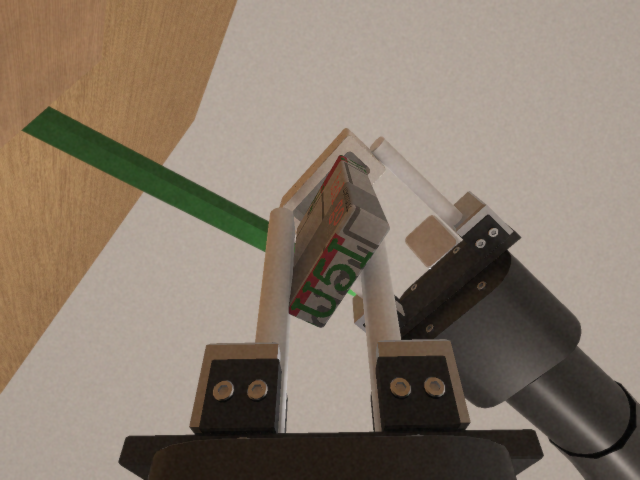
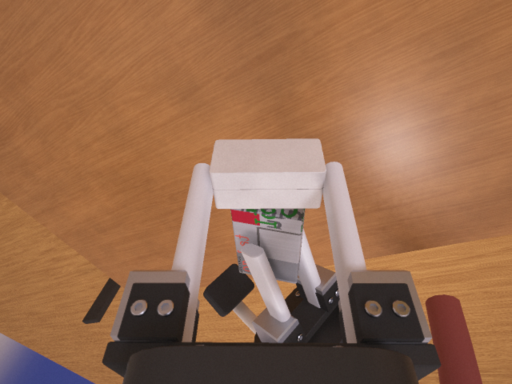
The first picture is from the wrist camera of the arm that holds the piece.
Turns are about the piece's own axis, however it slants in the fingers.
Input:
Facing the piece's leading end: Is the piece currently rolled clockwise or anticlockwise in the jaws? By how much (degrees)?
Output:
Anticlockwise, 30°
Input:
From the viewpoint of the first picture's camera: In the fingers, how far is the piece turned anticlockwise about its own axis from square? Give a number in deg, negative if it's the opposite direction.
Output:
-30
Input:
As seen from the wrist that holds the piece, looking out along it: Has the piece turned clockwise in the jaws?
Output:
Yes
